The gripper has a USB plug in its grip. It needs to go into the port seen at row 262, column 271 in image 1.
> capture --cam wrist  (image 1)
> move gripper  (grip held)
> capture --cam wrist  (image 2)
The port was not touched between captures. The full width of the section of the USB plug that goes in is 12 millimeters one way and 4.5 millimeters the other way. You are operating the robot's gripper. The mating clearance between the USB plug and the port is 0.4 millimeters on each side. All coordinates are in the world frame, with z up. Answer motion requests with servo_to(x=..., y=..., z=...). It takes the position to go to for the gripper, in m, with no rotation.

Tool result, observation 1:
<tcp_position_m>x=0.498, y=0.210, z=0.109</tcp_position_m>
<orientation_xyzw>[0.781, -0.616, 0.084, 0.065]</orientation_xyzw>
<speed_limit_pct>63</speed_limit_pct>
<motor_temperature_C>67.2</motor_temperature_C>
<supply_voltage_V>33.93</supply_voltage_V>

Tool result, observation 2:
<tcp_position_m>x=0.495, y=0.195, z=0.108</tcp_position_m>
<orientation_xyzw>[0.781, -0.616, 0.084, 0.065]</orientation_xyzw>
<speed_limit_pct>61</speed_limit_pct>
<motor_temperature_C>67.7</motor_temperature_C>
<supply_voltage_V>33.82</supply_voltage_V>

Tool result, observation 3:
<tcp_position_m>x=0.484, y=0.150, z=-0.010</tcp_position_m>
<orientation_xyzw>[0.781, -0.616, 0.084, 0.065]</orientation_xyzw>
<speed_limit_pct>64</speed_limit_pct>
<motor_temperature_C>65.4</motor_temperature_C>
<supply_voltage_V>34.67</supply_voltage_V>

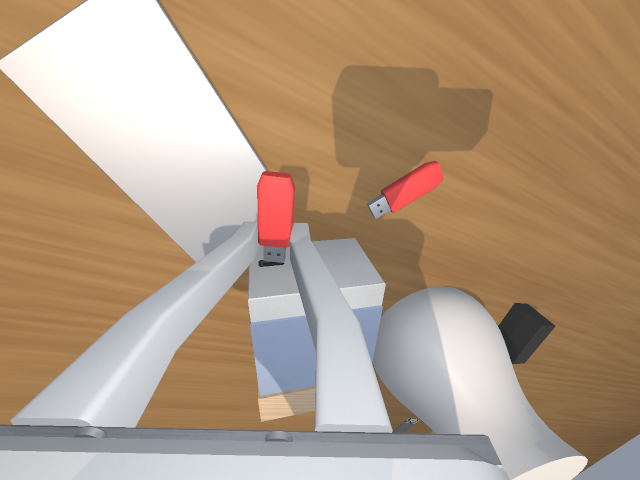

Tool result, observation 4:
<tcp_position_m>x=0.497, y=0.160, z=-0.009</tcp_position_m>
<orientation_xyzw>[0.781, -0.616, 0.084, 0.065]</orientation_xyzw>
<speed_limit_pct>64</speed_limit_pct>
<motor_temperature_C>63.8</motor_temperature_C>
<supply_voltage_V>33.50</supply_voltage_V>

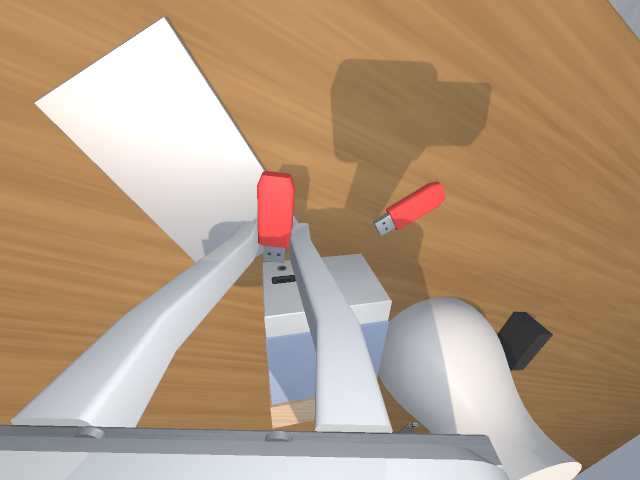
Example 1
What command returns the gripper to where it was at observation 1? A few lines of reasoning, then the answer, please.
Now at x=0.497, y=0.160, z=-0.009
Move by x=0.001, y=0.050, z=0.118
x: 0.497 + 0.001 = 0.498
y: 0.160 + 0.050 = 0.210
z: -0.009 + 0.118 = 0.109
Final answer: servo_to(x=0.498, y=0.210, z=0.109)
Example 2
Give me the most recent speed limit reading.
64%
